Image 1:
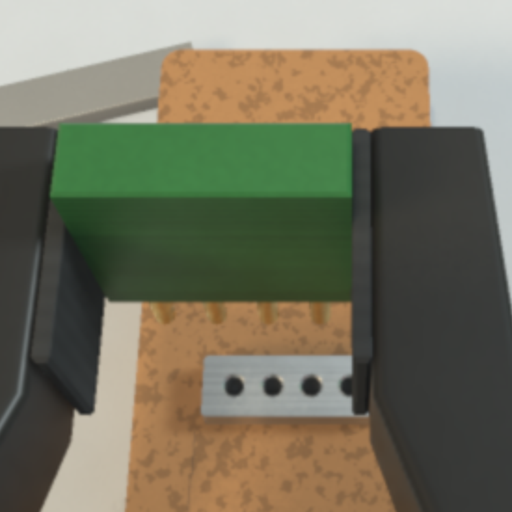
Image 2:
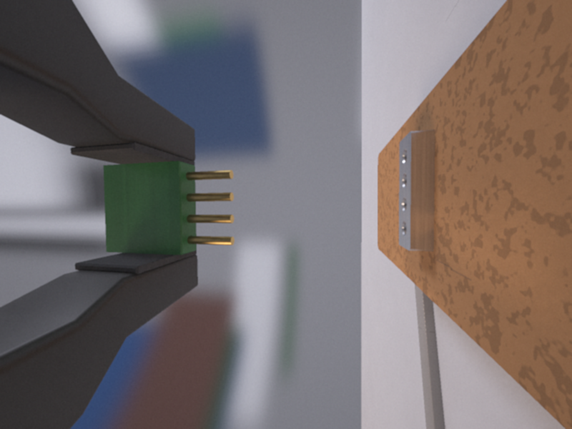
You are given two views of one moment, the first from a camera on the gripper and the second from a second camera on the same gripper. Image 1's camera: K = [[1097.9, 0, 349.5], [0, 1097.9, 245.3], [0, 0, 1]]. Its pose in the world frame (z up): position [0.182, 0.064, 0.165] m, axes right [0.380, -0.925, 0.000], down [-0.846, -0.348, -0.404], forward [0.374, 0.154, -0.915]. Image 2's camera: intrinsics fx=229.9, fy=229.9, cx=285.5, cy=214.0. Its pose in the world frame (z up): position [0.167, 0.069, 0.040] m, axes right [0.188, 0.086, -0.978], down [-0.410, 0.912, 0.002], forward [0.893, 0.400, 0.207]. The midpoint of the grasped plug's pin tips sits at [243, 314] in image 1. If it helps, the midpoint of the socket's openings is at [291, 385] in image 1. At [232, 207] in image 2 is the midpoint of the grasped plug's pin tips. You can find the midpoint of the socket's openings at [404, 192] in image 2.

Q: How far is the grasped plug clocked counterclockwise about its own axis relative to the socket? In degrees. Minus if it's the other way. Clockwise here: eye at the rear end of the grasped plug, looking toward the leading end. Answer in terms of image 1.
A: 0

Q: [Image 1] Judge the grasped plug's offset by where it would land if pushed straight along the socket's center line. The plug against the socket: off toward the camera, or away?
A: toward the camera

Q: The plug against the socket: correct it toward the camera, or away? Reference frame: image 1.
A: away

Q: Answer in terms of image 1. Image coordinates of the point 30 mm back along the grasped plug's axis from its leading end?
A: [206, 173]

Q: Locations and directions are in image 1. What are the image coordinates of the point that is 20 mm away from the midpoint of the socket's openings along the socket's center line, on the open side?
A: [283, 335]

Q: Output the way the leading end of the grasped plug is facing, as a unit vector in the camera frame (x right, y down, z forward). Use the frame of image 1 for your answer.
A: [0.00, 0.40, 0.91]

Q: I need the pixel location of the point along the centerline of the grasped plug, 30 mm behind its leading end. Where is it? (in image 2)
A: [123, 208]

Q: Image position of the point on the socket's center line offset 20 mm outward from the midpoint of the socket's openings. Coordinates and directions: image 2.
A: [310, 194]

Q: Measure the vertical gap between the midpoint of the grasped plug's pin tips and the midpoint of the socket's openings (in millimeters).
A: 37.5 mm

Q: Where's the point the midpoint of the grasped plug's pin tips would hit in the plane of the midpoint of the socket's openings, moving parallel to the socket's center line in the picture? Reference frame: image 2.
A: [410, 206]

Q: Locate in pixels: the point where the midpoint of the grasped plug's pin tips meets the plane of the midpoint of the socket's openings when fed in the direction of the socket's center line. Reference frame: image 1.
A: [268, 415]
